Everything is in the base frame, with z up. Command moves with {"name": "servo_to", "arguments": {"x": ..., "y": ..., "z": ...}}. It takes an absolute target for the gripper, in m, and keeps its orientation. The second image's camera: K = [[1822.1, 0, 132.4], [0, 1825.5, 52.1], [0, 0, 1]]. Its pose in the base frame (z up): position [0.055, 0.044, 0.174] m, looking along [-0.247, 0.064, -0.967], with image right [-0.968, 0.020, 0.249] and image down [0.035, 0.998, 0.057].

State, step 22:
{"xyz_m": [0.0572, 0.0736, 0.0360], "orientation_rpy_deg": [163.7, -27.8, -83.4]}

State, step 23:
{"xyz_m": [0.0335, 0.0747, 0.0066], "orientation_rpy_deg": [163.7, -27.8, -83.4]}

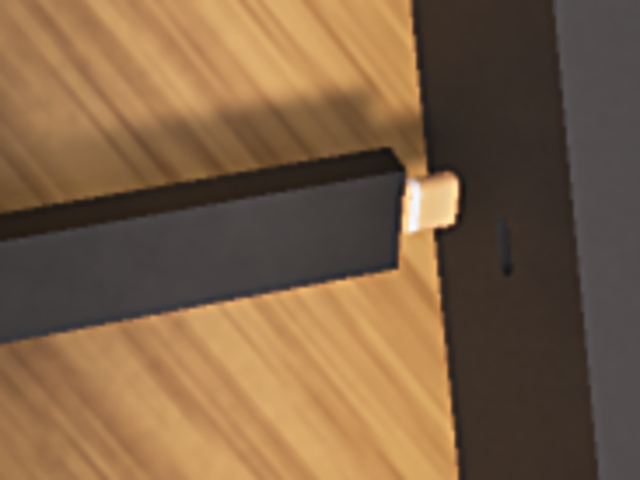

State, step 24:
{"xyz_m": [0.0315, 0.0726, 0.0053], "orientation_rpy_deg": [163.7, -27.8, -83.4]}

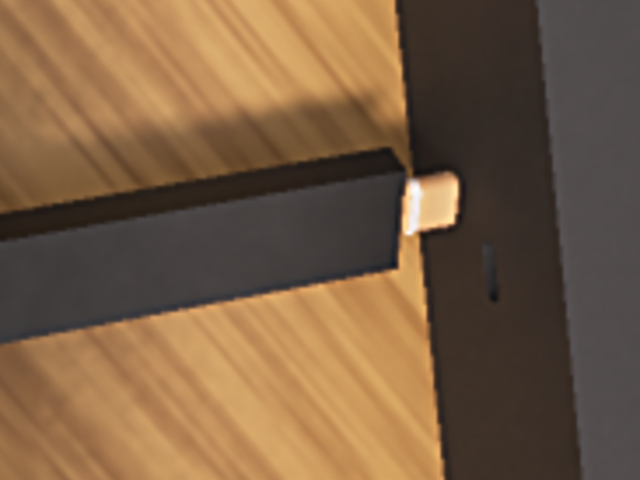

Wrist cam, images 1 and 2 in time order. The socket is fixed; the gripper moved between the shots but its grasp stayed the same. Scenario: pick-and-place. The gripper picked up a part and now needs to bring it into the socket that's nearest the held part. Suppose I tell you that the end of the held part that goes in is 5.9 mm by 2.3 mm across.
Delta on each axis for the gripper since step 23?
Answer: [-0.0020, -0.0021, -0.0013]
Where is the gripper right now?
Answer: [0.0315, 0.0726, 0.0053]
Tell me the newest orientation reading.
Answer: [163.7, -27.8, -83.4]
